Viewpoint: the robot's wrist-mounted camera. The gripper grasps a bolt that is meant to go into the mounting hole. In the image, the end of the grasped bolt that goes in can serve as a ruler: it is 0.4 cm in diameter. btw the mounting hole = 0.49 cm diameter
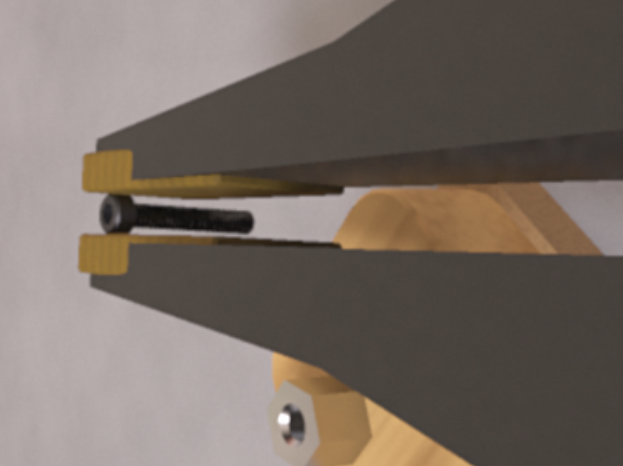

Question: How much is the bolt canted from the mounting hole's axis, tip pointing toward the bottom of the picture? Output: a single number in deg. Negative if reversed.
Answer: 3
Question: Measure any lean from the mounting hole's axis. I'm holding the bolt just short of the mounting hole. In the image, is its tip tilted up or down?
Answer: Down
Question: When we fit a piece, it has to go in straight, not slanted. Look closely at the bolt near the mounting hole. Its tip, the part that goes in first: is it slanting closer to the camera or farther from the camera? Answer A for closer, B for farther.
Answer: B
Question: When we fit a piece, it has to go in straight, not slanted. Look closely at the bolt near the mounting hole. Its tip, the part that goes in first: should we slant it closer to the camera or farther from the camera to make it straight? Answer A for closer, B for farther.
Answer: A
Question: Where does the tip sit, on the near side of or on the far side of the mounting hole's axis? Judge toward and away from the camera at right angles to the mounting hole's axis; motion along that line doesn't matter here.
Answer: far side
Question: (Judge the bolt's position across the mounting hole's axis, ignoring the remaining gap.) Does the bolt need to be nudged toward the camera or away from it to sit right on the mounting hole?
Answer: Toward it
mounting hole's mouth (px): (292, 425)
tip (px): (248, 222)
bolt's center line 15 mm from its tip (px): (169, 217)
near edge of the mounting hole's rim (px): (301, 426)
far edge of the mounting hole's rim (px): (283, 424)
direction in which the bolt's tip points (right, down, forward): [0.86, 0.05, 0.51]
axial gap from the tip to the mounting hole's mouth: 1.5 mm
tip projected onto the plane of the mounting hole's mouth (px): (255, 222)
